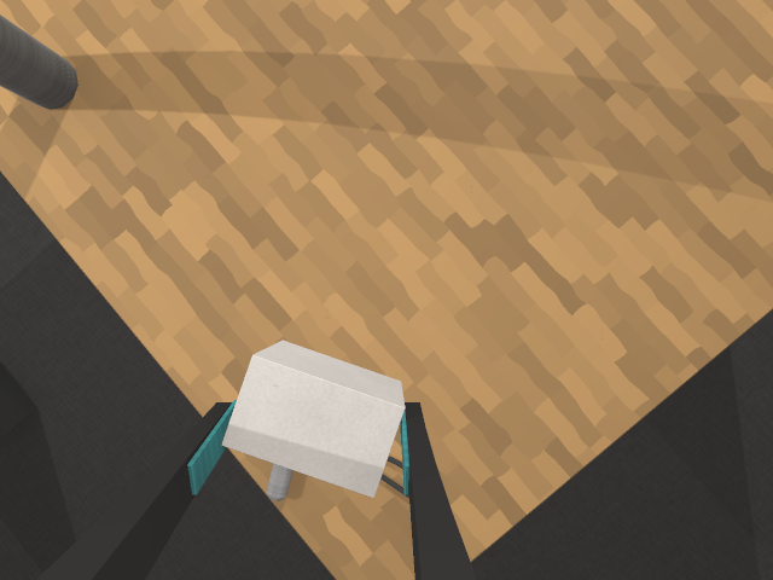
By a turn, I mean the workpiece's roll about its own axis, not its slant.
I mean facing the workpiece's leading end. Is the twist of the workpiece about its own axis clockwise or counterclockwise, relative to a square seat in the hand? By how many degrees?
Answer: counterclockwise, 19 degrees
